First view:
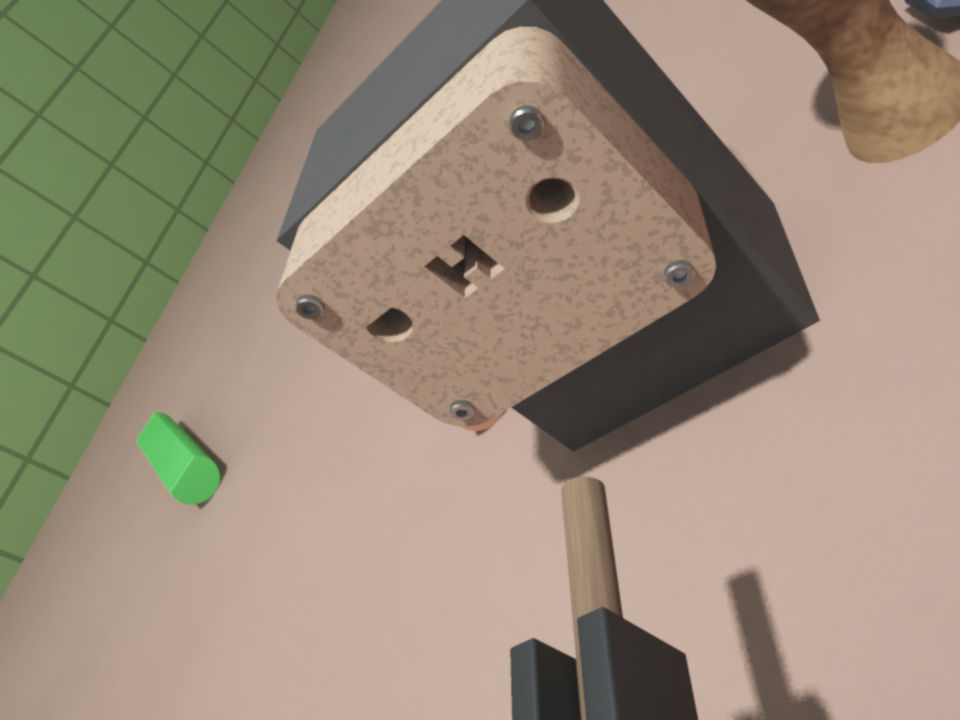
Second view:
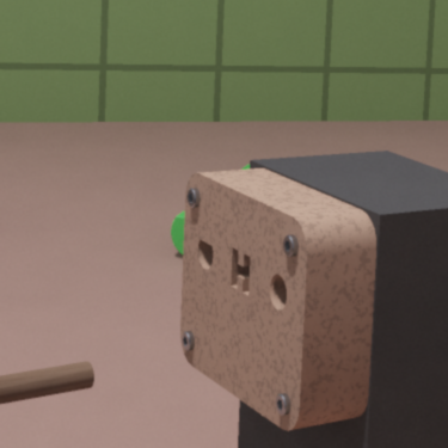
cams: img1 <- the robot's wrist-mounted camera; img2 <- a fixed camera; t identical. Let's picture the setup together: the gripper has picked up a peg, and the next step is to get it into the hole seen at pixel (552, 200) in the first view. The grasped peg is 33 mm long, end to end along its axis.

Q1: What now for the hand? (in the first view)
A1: Tilt the peg's back end 2° left, pivoting on its tip. Shift the peg 1.7 mm left and 16.7 mm closer to the camera. Then guide it straight in.
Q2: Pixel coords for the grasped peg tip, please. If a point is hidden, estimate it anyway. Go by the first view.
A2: (583, 490)
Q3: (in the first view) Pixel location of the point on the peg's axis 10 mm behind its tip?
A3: (591, 566)
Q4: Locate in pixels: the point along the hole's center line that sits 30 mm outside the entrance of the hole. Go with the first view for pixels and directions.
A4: (559, 364)
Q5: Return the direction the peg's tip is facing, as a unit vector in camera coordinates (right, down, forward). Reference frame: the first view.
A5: [0.00, -0.69, 0.72]
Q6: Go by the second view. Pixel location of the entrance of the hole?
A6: (278, 292)
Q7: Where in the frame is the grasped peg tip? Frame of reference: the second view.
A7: (88, 374)
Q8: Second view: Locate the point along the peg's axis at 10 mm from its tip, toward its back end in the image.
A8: (36, 383)
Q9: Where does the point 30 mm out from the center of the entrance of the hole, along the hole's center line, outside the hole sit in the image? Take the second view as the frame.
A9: (131, 311)
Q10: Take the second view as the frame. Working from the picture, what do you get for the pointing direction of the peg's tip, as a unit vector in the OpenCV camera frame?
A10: [0.75, -0.04, 0.66]
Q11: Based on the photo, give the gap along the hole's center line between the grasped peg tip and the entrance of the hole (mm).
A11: 34.2
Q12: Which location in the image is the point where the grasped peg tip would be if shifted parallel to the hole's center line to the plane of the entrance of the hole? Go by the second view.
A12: (254, 349)
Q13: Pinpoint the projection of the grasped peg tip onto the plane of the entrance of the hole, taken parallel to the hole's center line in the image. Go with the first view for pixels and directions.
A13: (570, 295)
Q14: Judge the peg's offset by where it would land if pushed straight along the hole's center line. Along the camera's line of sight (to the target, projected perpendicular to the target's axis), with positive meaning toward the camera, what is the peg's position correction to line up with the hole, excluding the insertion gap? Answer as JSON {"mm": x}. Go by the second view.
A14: {"mm": 13.1}
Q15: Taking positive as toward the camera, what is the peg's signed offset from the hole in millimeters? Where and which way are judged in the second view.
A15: -13.1 mm
